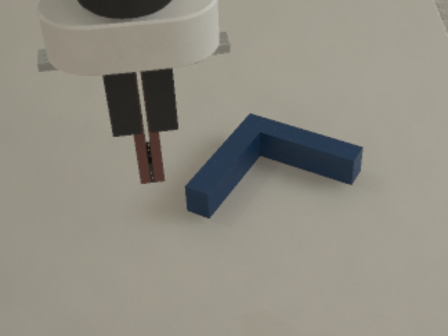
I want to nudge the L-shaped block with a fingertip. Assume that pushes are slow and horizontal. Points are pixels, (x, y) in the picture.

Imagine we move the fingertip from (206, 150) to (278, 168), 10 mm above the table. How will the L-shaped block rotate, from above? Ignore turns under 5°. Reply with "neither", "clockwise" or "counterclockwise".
counterclockwise
